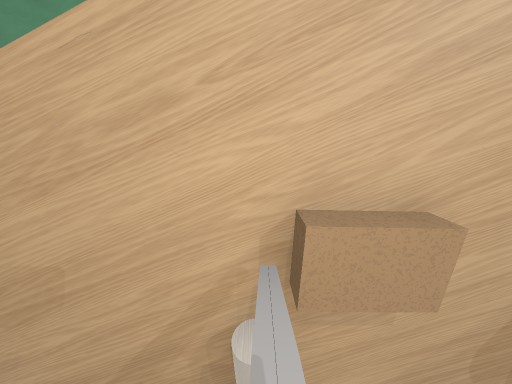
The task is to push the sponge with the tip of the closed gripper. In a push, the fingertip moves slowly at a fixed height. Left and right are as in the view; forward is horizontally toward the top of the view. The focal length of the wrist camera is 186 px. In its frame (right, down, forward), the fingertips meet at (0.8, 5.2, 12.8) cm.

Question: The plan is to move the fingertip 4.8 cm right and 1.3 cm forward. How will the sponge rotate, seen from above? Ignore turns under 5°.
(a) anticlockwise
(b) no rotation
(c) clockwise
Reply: c

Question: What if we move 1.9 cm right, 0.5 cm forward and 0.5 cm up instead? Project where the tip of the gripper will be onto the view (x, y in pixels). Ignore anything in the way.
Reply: (298, 266)

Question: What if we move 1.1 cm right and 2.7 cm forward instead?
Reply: (284, 232)

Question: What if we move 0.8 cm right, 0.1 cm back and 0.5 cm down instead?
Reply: (277, 265)
